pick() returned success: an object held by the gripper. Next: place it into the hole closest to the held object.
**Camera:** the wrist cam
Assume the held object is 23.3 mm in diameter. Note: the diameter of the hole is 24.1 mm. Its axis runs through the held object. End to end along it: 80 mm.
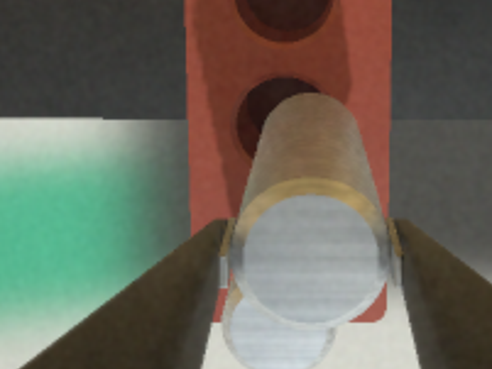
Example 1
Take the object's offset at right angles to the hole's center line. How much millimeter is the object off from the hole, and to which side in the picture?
6 mm to the right

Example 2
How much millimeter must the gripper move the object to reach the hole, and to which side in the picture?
6 mm to the left

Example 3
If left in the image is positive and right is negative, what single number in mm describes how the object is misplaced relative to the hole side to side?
-6 mm

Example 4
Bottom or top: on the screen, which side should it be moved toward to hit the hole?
top
